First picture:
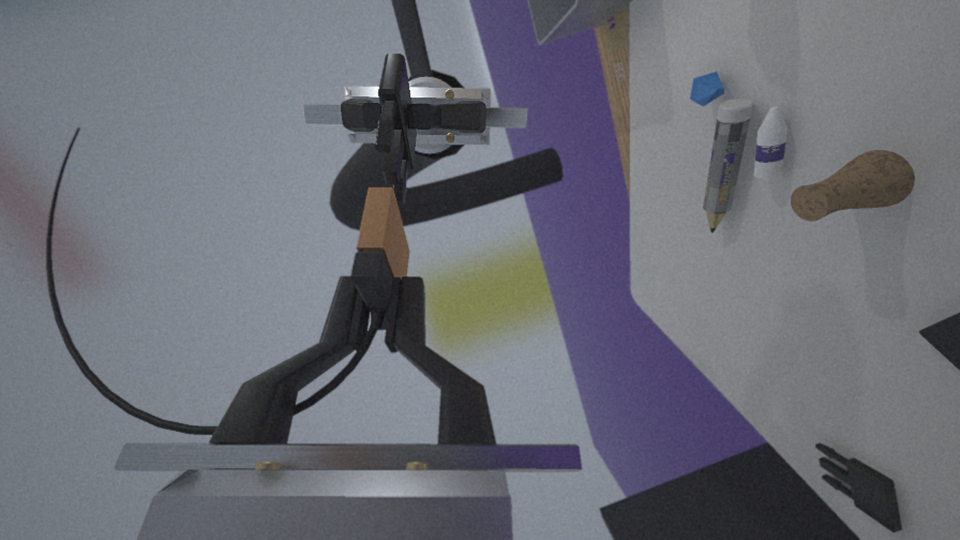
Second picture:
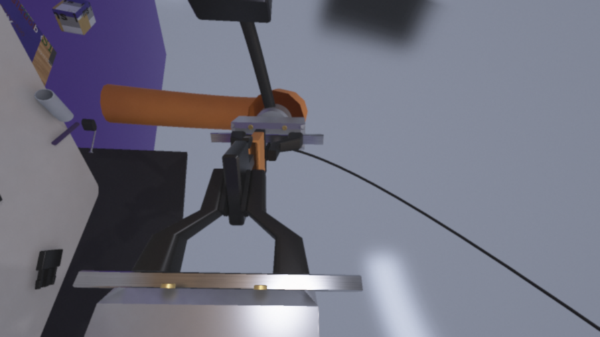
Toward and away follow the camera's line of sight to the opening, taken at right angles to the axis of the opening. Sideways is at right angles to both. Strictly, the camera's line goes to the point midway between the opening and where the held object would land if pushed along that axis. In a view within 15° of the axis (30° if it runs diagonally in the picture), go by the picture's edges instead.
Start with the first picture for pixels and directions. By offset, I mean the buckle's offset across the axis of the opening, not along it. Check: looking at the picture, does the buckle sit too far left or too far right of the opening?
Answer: Too far left
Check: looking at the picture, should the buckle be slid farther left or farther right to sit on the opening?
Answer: Farther right
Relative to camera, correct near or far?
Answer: Far
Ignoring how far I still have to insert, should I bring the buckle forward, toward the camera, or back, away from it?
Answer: I should bring it back.
